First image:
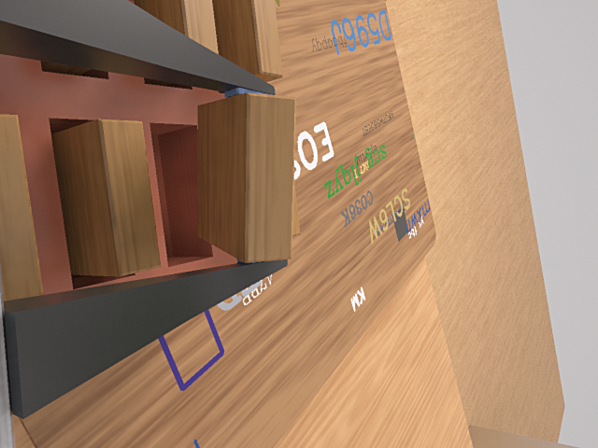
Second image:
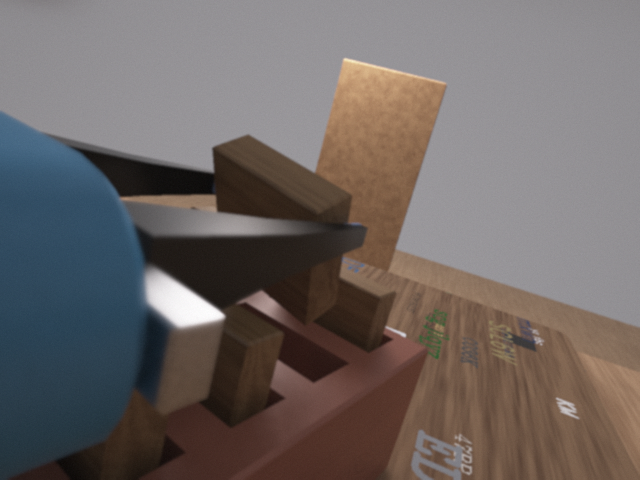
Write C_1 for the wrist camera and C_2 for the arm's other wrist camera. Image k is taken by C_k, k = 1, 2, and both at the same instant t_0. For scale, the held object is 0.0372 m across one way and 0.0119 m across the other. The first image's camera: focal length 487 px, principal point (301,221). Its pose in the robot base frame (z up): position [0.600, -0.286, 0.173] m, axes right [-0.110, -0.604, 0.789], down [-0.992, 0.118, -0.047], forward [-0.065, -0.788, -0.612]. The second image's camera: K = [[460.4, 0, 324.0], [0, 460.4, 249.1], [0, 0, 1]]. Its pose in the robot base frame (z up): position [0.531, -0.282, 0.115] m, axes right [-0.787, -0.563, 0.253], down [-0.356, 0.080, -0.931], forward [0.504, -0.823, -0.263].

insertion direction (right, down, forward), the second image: [-0.25, 0.93, 0.26]
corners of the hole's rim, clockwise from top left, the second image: (204,312), (245,302), (349,363), (313,383)
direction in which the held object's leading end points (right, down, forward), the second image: [-0.09, 0.76, 0.65]
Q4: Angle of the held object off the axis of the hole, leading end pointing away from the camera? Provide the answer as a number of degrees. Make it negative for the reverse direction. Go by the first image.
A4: 25
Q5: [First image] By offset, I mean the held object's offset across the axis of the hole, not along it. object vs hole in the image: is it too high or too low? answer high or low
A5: high
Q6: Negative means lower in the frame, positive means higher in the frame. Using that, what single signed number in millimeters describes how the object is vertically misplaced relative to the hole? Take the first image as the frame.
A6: +5 mm
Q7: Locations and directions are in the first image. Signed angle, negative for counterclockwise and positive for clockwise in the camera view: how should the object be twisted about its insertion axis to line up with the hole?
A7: -3°
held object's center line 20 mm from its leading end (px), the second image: (277,227)
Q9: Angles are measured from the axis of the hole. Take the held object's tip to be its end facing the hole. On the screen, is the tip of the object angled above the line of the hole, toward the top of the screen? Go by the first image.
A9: Yes
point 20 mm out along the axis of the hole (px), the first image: (227,187)
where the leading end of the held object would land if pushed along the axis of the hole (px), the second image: (263,329)
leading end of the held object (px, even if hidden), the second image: (275,280)
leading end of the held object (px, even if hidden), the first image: (217,172)
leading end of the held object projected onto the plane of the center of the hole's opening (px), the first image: (181,177)
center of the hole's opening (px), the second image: (275,337)
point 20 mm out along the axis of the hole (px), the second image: (290,275)
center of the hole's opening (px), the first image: (183,193)
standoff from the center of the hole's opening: 16 mm
